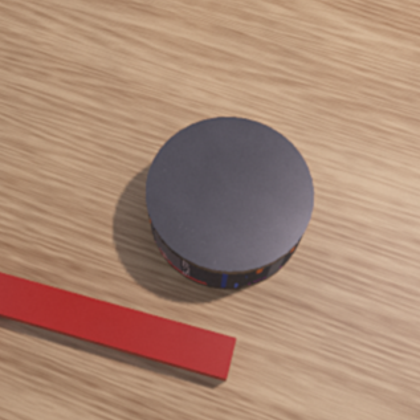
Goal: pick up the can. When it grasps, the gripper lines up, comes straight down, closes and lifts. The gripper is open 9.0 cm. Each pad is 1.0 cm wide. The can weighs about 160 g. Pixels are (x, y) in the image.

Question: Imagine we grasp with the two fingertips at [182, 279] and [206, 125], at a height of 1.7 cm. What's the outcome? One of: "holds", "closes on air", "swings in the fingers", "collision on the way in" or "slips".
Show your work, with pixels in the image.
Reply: Way in: clear.
The fingers overlap it by 1.8 cm from their tips.
Width at the pads: 8.0 cm
Once gripped, the pads press on it about 20° from head-on.
Weight: about 160 g
Center of mass: [227, 202], 1.8 cm horizontally from the middle of where it's gripped
The pads can hold that.
Answer: holds
